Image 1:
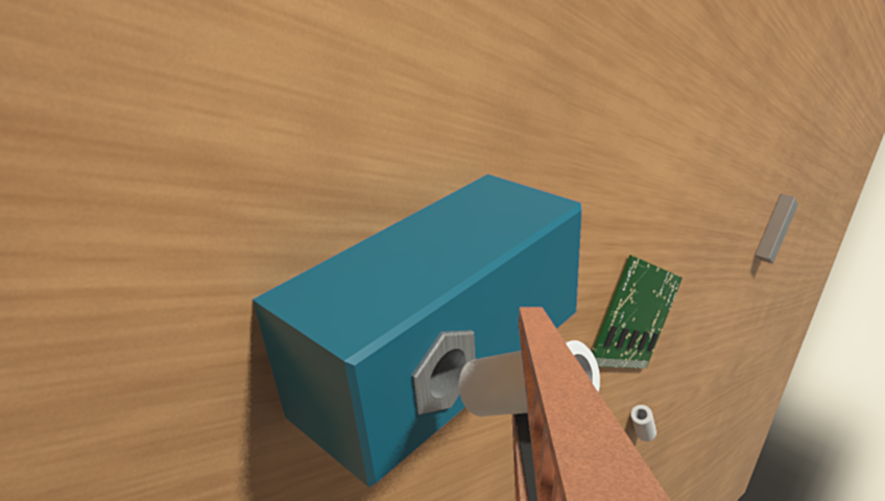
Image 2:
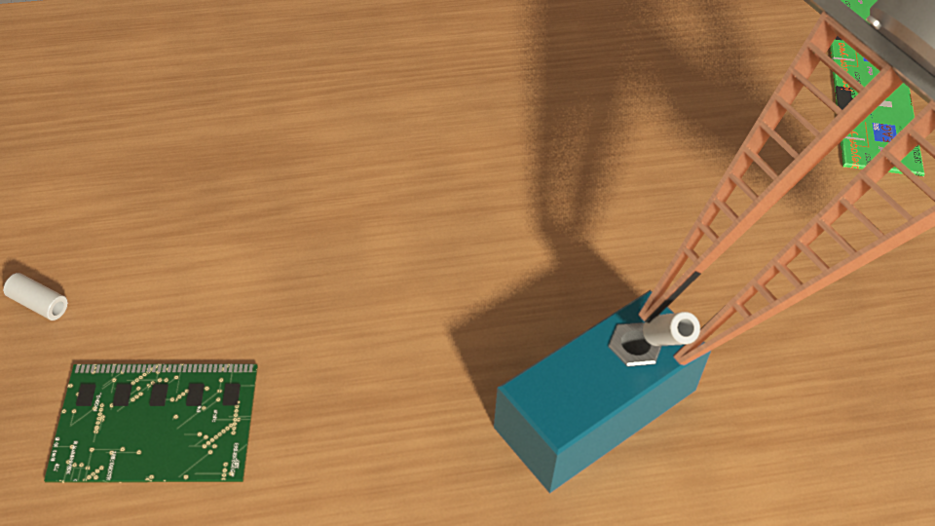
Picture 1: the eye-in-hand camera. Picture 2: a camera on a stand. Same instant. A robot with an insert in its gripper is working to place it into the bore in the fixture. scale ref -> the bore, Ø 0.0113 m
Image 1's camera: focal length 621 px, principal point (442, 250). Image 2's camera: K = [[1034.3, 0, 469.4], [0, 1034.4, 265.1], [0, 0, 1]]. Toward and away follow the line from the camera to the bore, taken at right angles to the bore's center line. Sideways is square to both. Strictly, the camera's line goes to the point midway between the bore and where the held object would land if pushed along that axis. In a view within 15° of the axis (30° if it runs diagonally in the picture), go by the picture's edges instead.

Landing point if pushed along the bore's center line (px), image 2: (651, 348)
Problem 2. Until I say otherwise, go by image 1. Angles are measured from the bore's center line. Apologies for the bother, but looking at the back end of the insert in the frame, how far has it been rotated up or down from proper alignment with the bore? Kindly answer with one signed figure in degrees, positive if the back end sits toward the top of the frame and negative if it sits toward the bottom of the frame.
+26°
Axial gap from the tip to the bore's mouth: 11.6 mm
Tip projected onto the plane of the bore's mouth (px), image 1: (436, 362)
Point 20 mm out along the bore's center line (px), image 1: (524, 418)
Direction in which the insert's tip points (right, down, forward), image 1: [-0.66, 0.26, 0.71]
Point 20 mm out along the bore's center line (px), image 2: (644, 312)
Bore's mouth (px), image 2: (636, 342)
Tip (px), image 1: (479, 387)
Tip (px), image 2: (656, 330)
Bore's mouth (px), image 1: (448, 373)
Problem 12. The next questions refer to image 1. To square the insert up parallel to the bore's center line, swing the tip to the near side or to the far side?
Near side
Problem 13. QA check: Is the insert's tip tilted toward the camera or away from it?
The tip is tilted 23° away from the camera.
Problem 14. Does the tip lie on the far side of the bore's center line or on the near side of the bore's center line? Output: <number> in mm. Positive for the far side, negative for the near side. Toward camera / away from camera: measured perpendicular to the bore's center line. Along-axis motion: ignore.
-5.9
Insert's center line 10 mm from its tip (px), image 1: (518, 382)
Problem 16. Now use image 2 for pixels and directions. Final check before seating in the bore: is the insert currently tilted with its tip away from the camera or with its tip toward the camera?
It is tilted with its tip 26° away from the camera.
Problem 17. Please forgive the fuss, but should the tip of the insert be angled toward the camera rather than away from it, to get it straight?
Yes
